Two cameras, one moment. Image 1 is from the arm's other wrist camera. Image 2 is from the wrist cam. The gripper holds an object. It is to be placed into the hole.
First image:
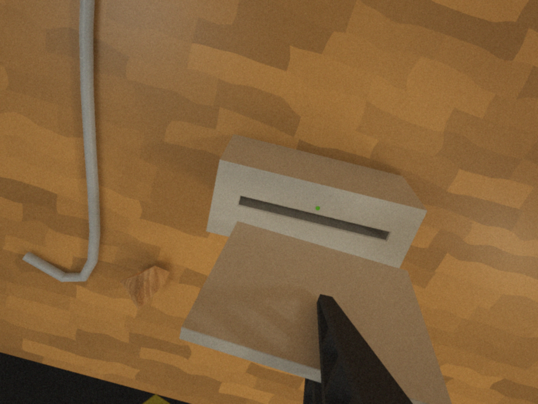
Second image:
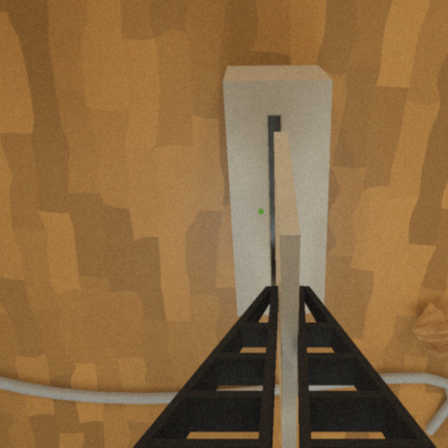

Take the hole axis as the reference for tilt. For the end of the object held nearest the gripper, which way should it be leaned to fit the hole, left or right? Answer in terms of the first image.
right

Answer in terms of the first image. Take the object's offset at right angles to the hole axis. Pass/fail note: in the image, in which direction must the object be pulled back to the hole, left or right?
Left

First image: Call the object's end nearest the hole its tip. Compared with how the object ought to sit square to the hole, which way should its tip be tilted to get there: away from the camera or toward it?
Toward it

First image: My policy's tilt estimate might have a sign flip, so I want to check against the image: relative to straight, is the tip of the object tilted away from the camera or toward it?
The tip is tilted away from the camera.

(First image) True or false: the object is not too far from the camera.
False

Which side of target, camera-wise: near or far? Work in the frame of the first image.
Far.
